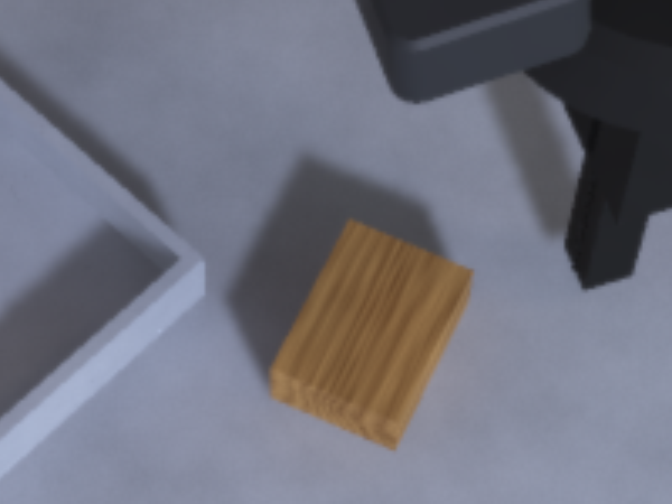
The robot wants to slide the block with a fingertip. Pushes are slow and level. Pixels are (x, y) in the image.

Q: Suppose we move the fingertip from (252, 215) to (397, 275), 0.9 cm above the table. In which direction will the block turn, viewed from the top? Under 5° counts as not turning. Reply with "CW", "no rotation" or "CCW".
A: CW
